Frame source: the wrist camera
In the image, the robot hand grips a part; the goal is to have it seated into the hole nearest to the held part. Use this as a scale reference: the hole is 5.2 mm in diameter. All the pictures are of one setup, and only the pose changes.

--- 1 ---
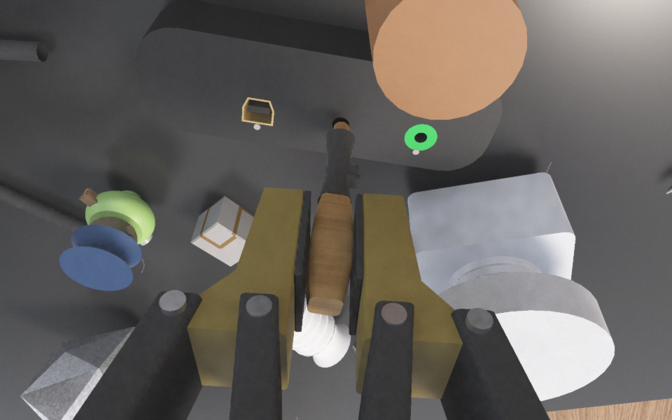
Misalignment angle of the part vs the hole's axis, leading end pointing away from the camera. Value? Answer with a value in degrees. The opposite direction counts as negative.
-3
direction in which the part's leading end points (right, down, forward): [0.06, -0.74, 0.67]

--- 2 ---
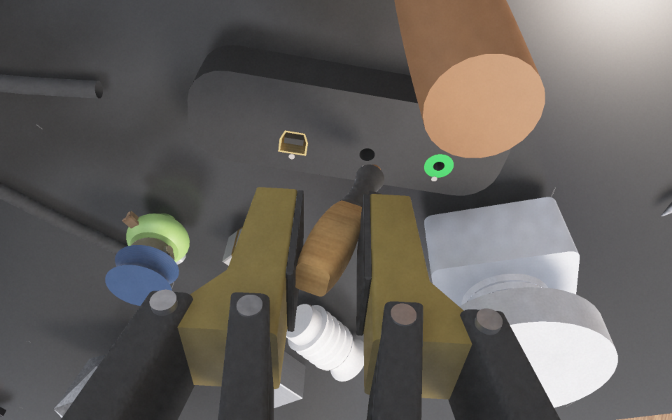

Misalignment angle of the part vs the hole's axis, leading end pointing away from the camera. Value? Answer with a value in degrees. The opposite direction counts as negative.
16
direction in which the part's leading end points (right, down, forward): [0.28, -0.43, 0.86]

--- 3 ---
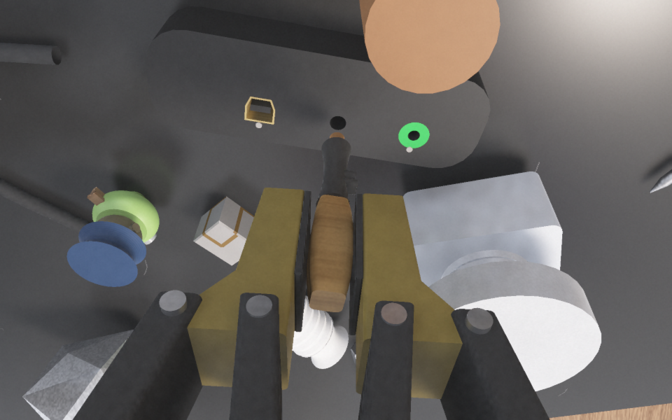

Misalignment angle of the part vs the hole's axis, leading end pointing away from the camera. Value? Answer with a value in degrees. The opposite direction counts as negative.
0
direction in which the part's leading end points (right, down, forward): [0.04, -0.67, 0.74]

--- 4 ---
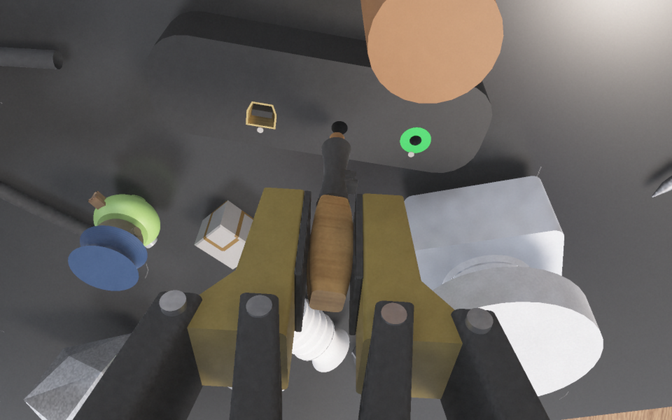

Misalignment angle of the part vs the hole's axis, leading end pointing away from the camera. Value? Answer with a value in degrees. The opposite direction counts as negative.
0
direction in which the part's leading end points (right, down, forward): [0.04, -0.67, 0.74]

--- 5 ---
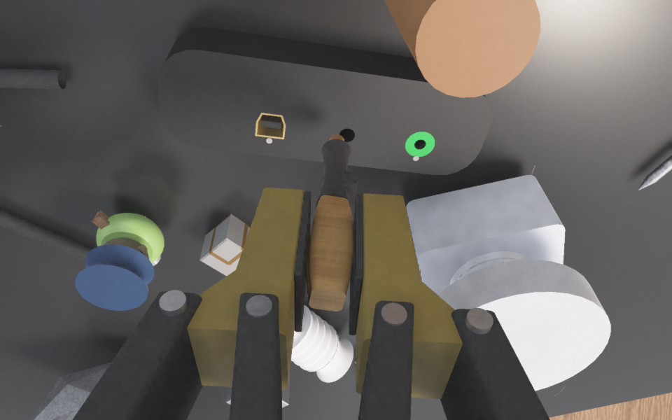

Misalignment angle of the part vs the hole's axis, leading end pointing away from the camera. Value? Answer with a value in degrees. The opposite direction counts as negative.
0
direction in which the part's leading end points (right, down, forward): [0.04, -0.66, 0.75]

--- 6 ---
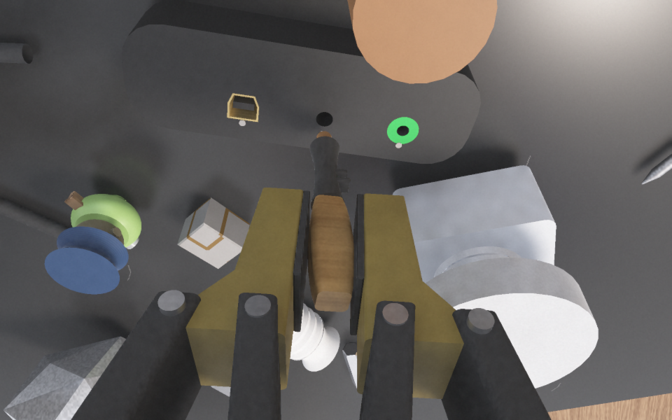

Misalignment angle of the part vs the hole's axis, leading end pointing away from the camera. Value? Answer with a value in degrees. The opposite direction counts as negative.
0
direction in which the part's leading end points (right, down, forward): [-0.05, -0.68, 0.73]

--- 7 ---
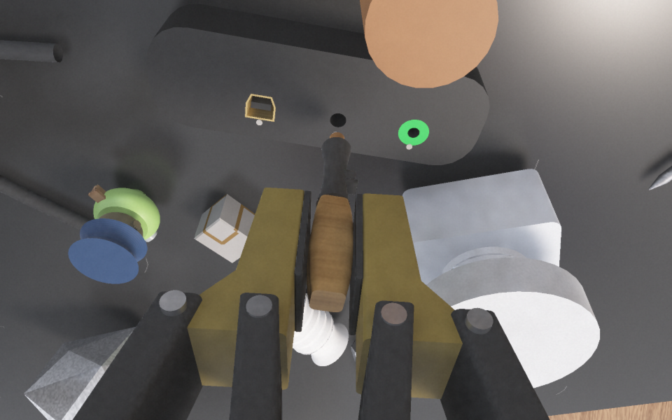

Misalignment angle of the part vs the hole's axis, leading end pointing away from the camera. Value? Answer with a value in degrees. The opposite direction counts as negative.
0
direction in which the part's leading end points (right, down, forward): [0.04, -0.67, 0.74]

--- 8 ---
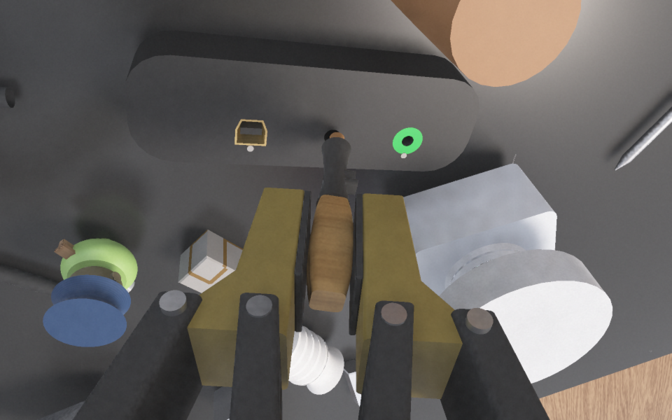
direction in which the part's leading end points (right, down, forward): [0.04, -0.67, 0.74]
